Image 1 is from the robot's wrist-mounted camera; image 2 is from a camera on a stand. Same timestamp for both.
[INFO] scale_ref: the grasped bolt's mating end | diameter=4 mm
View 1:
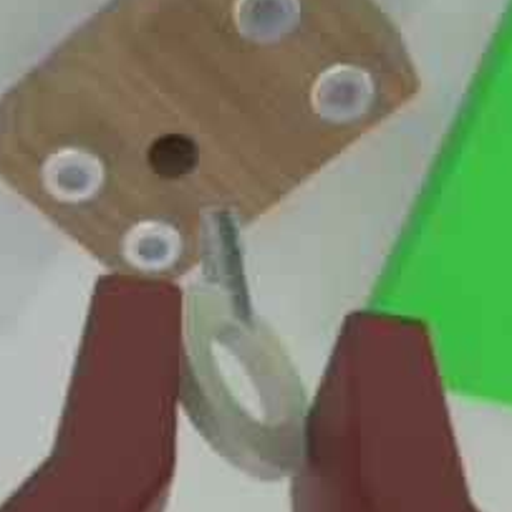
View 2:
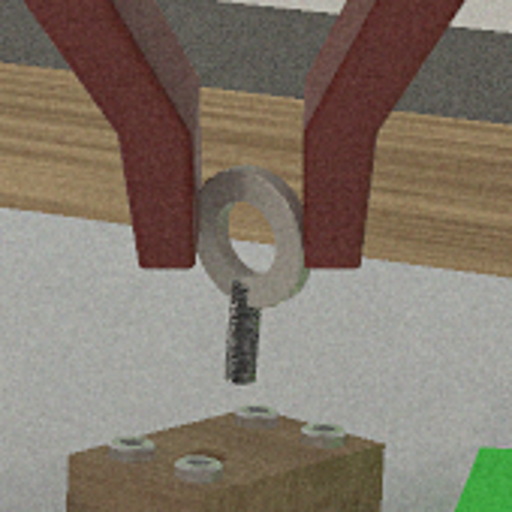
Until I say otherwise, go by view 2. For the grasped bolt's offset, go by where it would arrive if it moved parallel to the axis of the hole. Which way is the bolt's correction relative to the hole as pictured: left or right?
Left
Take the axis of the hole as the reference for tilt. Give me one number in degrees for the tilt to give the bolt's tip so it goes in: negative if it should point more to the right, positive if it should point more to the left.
-2°
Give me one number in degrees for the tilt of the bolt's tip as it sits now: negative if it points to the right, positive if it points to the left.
+2°
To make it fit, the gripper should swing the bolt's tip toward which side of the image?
Right
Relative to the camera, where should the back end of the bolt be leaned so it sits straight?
Away from the camera
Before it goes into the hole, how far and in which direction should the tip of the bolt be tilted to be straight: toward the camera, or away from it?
11° toward the camera
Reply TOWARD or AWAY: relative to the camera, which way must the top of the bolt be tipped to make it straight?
AWAY
